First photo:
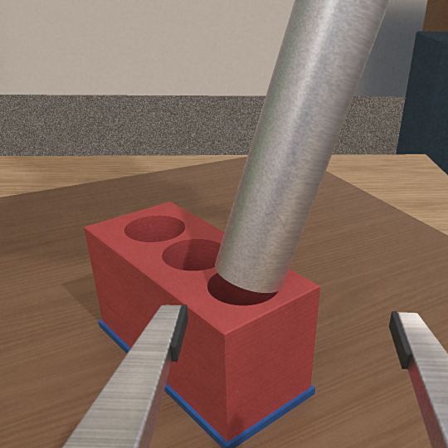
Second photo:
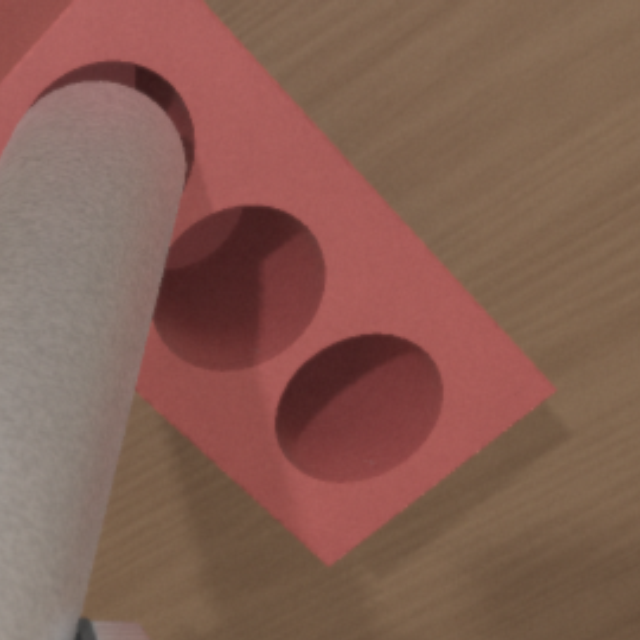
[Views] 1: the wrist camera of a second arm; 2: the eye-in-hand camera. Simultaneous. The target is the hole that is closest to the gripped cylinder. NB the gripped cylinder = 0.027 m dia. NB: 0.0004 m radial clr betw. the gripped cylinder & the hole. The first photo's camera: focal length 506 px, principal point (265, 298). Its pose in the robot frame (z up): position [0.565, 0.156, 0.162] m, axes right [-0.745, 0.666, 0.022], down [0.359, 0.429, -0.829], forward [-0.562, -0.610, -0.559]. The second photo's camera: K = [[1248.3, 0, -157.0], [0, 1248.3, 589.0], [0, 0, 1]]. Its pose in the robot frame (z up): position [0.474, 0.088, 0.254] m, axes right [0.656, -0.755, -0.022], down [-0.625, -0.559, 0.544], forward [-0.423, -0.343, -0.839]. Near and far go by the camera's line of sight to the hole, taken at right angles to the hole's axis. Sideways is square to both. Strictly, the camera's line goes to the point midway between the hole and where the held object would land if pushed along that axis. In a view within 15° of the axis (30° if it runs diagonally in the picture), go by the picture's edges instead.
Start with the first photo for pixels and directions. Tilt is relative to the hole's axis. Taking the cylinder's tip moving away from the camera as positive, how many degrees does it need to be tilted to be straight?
6°
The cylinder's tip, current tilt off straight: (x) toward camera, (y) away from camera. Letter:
x
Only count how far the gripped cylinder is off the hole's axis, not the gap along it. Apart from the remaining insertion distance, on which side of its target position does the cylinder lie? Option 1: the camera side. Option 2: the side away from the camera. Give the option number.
2
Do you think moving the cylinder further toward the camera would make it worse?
No
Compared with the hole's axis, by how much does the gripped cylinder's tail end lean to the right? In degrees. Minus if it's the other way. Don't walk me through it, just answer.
17
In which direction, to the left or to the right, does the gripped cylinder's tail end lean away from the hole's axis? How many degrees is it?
Right, 17 degrees
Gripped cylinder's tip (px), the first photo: (249, 274)
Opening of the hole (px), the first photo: (243, 285)
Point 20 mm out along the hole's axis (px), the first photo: (243, 238)
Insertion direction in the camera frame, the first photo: [-0.02, 0.83, 0.56]
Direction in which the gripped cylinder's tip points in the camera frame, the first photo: [-0.31, 0.85, 0.44]
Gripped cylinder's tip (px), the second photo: (93, 172)
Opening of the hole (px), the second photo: (102, 157)
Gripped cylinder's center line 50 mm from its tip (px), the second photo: (31, 336)
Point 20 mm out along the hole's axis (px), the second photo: (124, 194)
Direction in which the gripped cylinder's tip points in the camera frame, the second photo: [0.29, -0.64, 0.71]
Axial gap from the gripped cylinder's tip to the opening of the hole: 4.3 mm
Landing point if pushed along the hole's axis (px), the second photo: (89, 165)
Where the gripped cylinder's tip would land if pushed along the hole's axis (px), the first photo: (248, 283)
